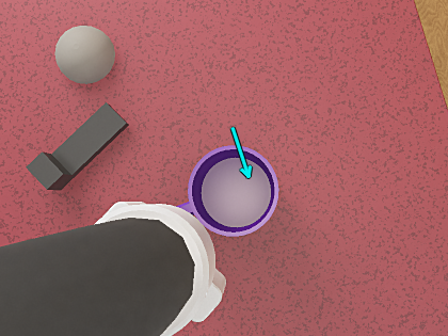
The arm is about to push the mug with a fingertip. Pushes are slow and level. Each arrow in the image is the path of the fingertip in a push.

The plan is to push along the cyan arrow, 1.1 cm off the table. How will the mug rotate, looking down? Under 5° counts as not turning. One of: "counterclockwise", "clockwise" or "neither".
clockwise

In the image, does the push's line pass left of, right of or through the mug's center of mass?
Right of it

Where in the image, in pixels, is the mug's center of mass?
(229, 193)
